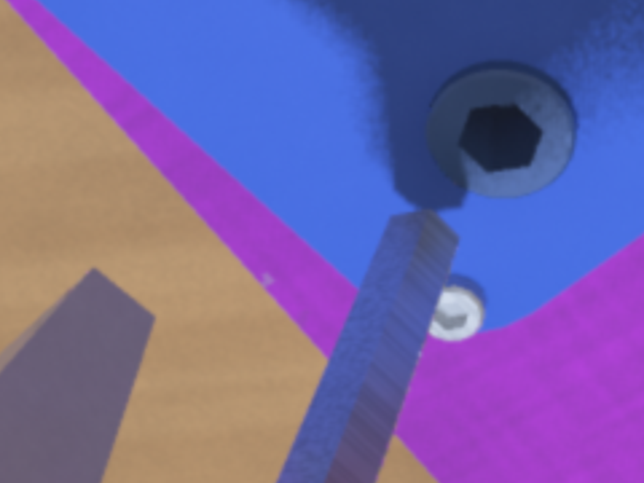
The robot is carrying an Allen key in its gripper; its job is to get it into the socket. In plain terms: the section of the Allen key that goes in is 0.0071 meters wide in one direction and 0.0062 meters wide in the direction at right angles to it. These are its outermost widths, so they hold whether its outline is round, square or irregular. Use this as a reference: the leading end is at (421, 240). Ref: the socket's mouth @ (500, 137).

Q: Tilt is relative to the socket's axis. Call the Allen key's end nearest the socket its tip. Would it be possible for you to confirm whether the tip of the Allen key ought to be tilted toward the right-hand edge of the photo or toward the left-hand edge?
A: It ought to be tilted toward the left-hand edge.

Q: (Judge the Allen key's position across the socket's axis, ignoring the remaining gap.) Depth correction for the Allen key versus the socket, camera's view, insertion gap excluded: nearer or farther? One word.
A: nearer

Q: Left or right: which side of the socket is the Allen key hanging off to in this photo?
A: left

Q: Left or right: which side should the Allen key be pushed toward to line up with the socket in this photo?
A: right

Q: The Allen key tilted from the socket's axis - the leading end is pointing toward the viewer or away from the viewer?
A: Away

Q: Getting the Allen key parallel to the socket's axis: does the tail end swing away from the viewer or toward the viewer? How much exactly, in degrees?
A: Away, 3°

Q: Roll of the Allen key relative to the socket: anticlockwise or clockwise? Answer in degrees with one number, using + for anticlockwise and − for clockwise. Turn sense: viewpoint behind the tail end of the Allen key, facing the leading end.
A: 3

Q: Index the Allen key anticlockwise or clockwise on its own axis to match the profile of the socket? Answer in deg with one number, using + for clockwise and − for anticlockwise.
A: 3
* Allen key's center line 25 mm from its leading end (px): (348, 428)
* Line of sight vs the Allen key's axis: 34°
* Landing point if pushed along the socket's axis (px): (428, 208)
